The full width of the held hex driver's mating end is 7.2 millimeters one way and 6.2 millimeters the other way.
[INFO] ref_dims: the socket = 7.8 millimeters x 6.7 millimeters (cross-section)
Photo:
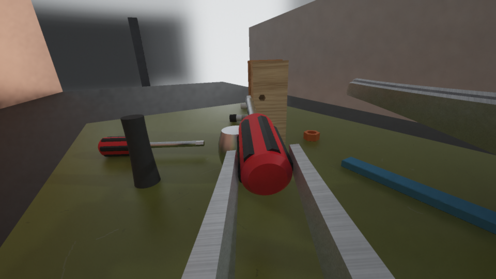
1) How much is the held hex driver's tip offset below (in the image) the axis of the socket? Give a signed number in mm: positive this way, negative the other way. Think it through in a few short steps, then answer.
Tip at (248, 98), socket at (262, 97)
Gap along the axis ≈ 17.3 mm
Pushed straight in, it lands at (247, 95)
Its miss has a component of 2.1 px toward the top of the picture
Scale that way ≈ 0.94 px/mm
Offset = 2.1 / 0.94 = 2.2 mm
Final answer: -2.2
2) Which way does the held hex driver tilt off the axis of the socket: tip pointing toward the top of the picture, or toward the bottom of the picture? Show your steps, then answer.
Tip at (248, 98)
50 mm back along its center line: (252, 116)
If it were straight, that would be at (252, 109)
The difference has a component of 7.4 px toward the bottom of the picture
At about 1.29 px/mm, that's 7.4 / 1.29 = 5.7 mm
Its back end leans asin(5.7 / 50) = 7° that way, so its tip points toward the top of the picture
Final answer: Up
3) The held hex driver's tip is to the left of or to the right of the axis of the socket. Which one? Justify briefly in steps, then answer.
Tip at (248, 98), socket at (262, 97)
Gap along the axis ≈ 17.3 mm
Pushed straight in, it lands at (247, 95)
Its miss has a component of 14.4 px to the left
Scale that way ≈ 0.93 px/mm
Offset = 14.4 / 0.93 = 15.5 mm
Final answer: Left
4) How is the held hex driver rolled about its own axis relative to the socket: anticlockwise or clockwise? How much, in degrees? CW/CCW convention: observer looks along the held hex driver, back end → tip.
Hard to tell from this view: probably between 6 degrees clockwise and 30 degrees anticlockwise. I'd look again from closer, or from another side.
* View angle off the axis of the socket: 11 degrees
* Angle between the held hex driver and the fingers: 3 degrees
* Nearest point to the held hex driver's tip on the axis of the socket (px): (264, 100)
